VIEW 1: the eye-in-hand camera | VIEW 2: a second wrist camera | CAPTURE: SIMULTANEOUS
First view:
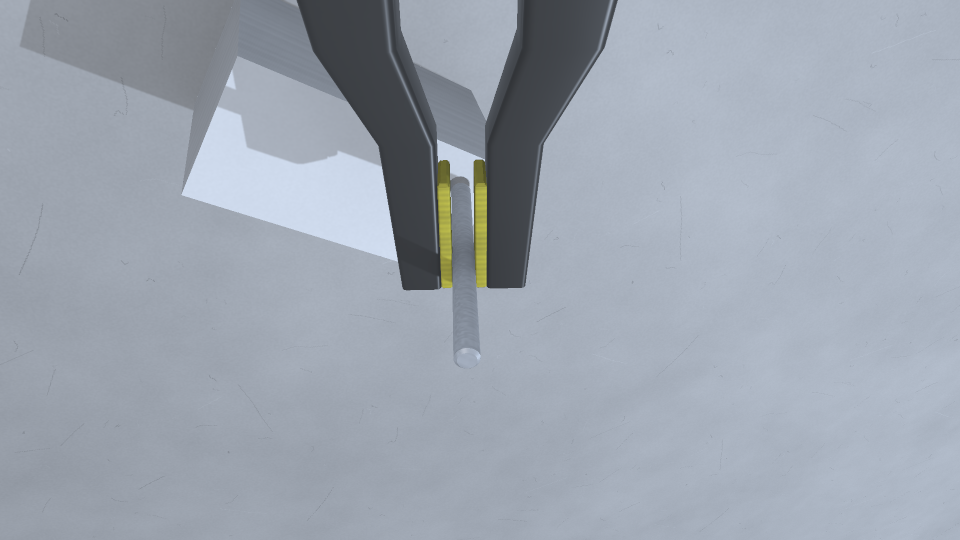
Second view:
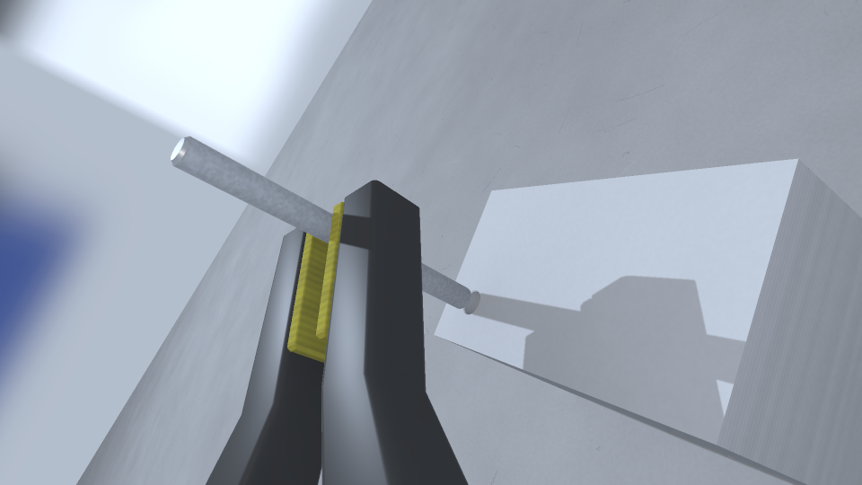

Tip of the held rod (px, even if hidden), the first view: [460, 190]
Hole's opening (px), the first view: [458, 185]
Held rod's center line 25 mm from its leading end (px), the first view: [463, 253]
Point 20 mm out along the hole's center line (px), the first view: [480, 241]
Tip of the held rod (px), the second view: [464, 298]
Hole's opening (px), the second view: [471, 302]
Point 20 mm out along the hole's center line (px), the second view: [381, 259]
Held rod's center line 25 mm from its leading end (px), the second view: [361, 245]
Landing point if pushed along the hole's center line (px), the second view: [471, 302]
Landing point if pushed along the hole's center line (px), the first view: [459, 185]
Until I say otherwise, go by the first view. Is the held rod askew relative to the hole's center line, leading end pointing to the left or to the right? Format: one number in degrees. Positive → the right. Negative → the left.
9
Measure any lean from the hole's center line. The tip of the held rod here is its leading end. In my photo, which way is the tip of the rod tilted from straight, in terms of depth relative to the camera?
Away from the camera
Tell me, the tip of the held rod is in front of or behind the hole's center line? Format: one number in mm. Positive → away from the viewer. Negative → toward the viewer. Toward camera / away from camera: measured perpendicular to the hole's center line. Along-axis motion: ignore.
0
